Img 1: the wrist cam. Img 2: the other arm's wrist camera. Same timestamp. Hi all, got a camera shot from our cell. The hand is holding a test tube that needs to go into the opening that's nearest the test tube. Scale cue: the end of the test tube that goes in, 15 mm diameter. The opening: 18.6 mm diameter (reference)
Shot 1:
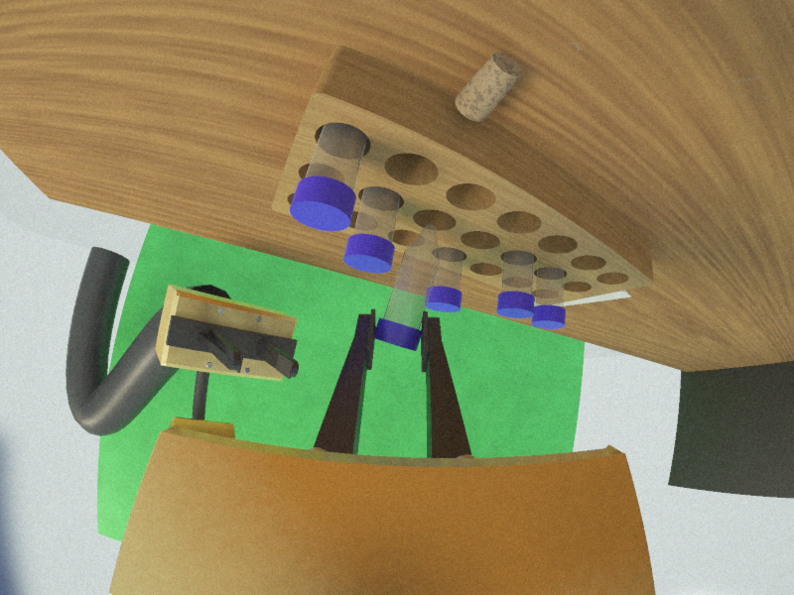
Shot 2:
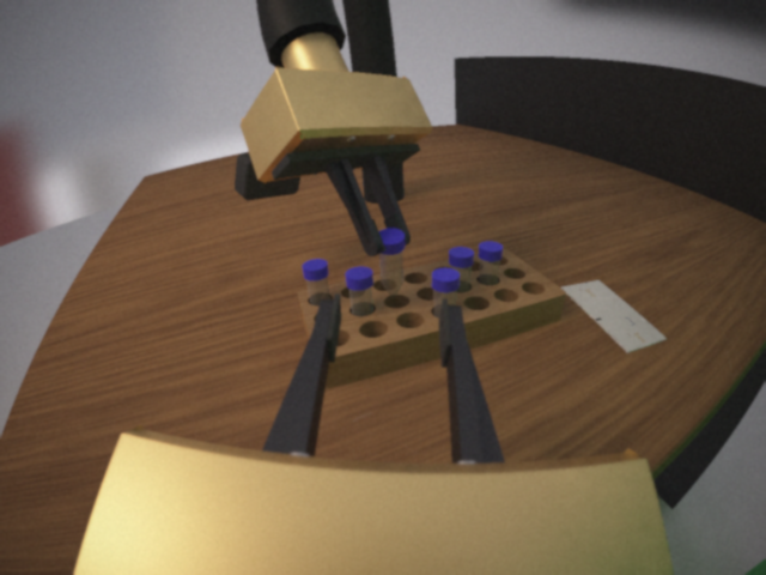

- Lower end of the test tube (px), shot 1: [431, 226]
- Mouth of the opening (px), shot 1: [434, 220]
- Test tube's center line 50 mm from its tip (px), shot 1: [395, 342]
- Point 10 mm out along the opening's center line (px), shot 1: [431, 241]
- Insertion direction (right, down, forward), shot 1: [0.17, -0.96, 0.24]
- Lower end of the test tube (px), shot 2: [392, 295]
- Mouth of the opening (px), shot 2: [396, 301]
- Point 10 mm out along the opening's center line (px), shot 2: [396, 289]
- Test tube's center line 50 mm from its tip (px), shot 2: [390, 237]
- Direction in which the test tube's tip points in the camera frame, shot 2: [0.05, 0.74, 0.67]
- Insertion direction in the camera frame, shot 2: [0.06, 0.86, 0.50]
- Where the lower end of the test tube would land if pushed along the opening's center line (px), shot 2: [393, 300]
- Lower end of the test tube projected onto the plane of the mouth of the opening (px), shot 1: [432, 217]
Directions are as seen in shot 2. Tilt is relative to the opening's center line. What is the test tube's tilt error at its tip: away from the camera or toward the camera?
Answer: The tip is off by 12° away from the camera.
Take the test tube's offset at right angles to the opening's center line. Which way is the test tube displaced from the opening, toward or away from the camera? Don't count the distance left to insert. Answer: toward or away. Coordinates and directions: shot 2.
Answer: away
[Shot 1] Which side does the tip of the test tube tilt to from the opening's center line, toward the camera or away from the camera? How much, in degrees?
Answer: Toward, 8°
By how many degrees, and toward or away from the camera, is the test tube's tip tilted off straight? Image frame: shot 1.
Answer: 8 degrees, toward the camera.
